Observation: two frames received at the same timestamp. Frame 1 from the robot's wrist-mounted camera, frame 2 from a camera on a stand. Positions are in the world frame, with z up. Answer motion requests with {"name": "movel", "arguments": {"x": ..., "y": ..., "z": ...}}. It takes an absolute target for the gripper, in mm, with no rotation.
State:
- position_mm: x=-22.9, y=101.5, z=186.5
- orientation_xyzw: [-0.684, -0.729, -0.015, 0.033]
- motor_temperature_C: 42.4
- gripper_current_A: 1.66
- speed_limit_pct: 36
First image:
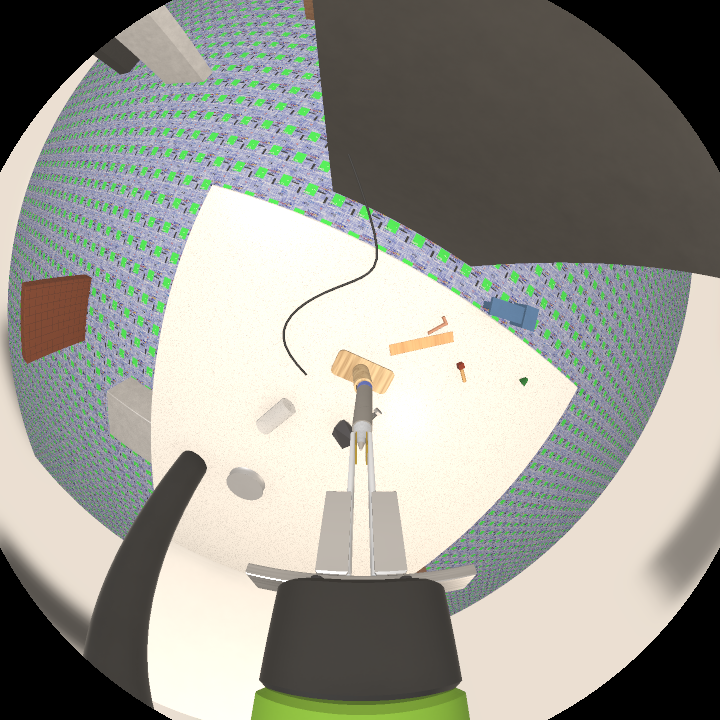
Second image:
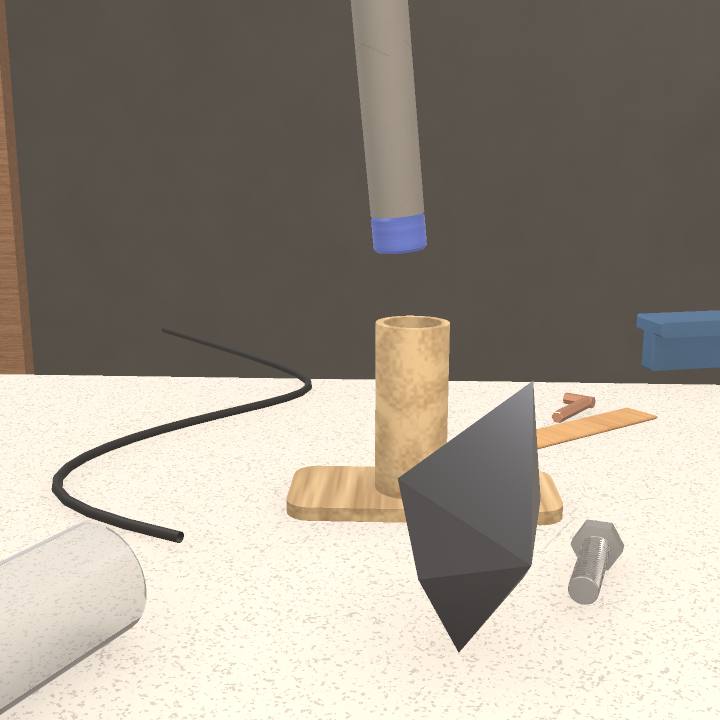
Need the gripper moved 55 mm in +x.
{"name": "movel", "arguments": {"x": 32.1, "y": 101.5, "z": 186.5}}
